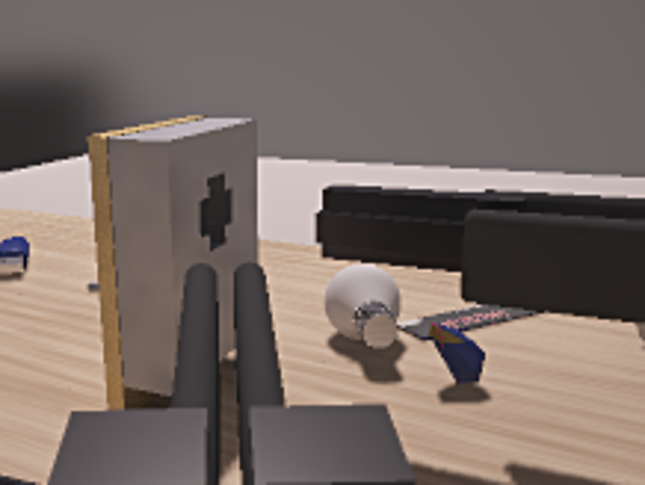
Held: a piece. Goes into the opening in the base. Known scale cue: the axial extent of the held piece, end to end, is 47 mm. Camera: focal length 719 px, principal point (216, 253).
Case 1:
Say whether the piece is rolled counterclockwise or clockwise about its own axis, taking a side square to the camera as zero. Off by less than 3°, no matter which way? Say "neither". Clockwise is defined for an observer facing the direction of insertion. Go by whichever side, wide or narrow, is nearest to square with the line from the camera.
Counterclockwise

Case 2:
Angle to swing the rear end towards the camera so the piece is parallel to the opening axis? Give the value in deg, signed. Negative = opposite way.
0.0
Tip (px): (326, 221)
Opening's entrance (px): (217, 212)
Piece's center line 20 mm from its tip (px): (404, 227)
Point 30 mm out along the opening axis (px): (320, 220)
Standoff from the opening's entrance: 31.7 mm
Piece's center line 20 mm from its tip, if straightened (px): (404, 227)
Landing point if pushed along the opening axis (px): (216, 212)
